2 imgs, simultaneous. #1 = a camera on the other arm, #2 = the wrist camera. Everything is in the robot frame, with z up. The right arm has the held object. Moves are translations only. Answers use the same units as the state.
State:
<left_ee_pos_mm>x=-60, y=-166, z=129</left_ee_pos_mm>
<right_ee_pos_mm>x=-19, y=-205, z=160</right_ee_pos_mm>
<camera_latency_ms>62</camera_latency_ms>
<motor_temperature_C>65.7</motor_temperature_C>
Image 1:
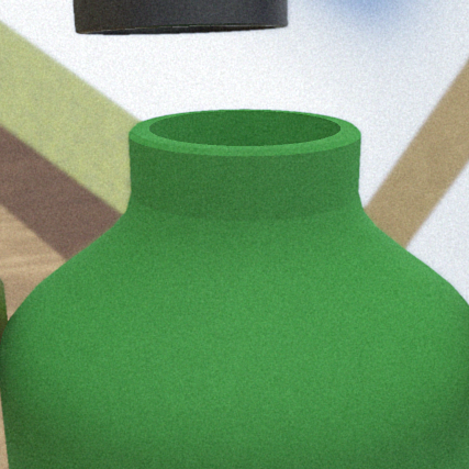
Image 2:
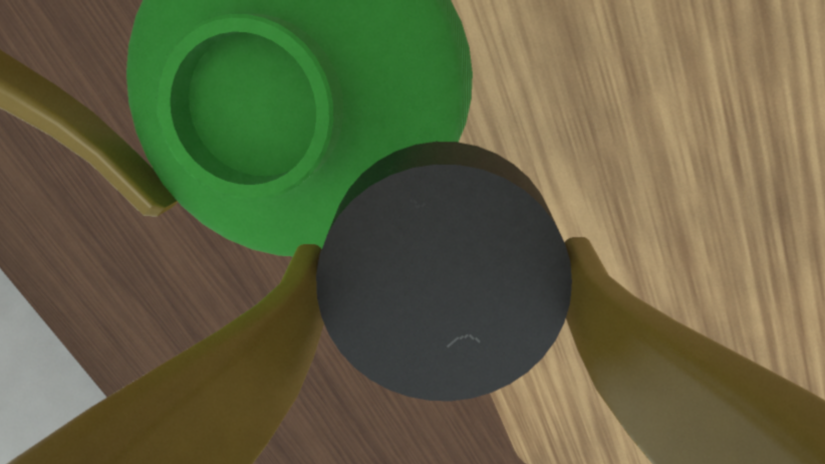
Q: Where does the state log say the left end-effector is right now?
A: x=-60, y=-166, z=129
